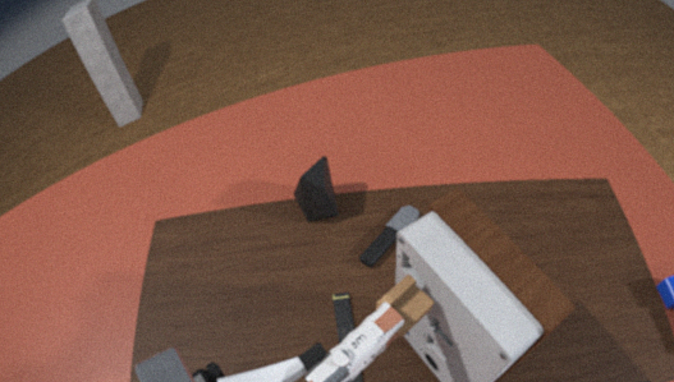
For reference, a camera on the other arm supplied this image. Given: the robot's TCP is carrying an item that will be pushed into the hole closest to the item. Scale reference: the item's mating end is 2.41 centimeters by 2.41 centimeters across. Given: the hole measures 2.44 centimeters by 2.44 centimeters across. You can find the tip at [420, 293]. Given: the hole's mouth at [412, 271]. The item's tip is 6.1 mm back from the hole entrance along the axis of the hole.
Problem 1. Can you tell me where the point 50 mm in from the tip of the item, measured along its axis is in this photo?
[366, 343]
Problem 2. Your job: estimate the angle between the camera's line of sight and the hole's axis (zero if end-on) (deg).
71 deg
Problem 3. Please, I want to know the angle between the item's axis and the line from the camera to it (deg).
68 deg
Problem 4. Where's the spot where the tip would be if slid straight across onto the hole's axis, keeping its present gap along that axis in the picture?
[405, 276]
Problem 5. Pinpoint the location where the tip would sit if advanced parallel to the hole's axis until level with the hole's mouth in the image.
[427, 288]
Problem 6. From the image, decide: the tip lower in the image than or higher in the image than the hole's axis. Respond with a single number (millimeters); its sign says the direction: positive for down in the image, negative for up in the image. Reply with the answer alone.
15
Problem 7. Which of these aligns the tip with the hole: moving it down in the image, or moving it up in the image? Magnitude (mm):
Up, 15 mm
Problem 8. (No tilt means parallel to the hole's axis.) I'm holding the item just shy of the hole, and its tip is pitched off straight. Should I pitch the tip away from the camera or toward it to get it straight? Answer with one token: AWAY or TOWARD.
TOWARD
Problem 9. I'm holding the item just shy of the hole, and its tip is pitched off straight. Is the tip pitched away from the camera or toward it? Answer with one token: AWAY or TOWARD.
AWAY
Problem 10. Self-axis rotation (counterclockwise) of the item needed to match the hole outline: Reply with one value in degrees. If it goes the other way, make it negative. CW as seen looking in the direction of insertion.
3
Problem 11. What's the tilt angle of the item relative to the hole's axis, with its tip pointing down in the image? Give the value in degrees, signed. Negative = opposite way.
-8
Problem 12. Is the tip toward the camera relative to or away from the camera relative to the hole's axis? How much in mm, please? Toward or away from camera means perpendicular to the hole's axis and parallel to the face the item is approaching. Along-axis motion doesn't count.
Can't tell exactly from this view: somewhere between 8 mm toward and 4 mm away. A closer look or another angle would help.
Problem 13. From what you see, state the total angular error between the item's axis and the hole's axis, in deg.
9 deg
